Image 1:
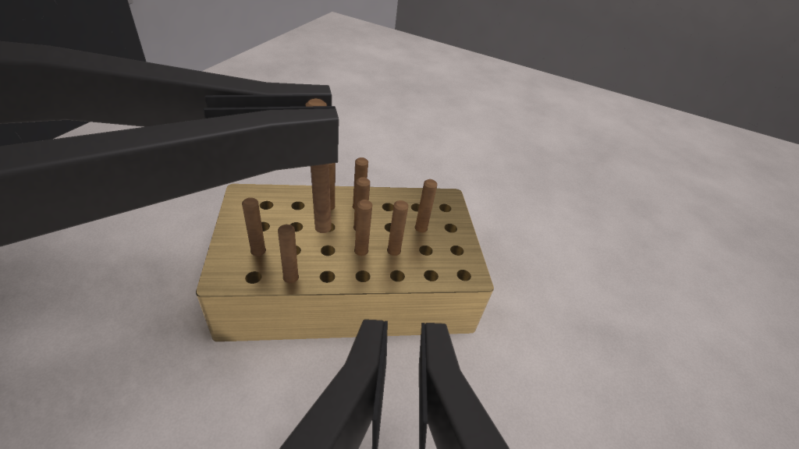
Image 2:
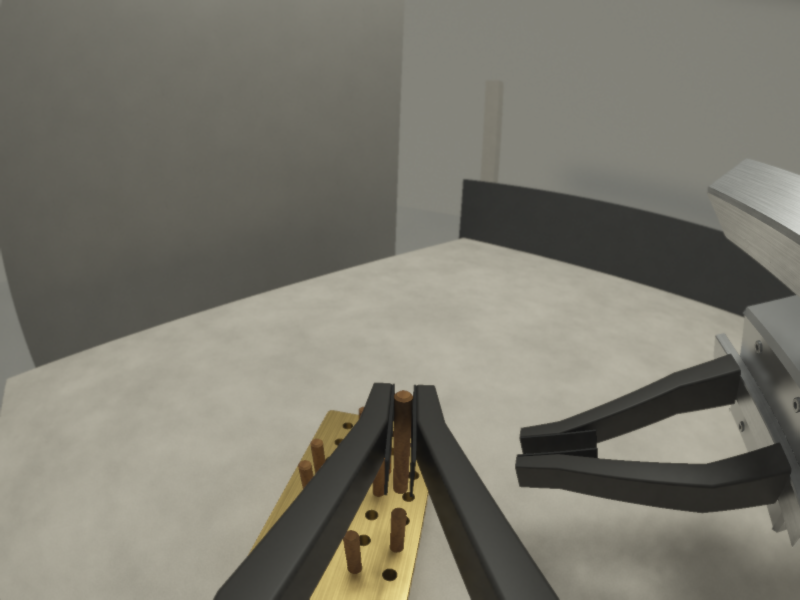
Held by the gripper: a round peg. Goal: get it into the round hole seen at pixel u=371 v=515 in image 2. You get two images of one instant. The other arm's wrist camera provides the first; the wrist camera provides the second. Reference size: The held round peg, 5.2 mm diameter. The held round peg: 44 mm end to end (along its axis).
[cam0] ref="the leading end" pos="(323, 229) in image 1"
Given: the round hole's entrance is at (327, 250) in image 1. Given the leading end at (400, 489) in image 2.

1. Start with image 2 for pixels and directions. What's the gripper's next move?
Shift the round peg 11 mm to the left and 4 mm further from the camera. Then guide it straight in.
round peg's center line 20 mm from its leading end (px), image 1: (320, 179)
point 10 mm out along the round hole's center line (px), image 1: (327, 231)
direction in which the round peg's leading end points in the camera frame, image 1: [-0.08, 0.73, 0.68]
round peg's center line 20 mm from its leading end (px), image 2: (401, 452)
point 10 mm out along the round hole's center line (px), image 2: (371, 501)
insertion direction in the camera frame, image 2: [-0.04, 0.92, 0.38]
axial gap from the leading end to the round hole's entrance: 22 mm
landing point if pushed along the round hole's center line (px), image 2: (398, 522)
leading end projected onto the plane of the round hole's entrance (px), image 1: (323, 273)

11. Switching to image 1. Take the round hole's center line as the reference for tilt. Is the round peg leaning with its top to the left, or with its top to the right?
Top to the left

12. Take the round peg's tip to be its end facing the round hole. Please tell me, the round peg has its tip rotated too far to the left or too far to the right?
Too far to the right.

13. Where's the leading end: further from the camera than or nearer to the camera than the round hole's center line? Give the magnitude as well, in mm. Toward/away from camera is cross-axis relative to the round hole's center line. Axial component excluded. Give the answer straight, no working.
11 mm nearer
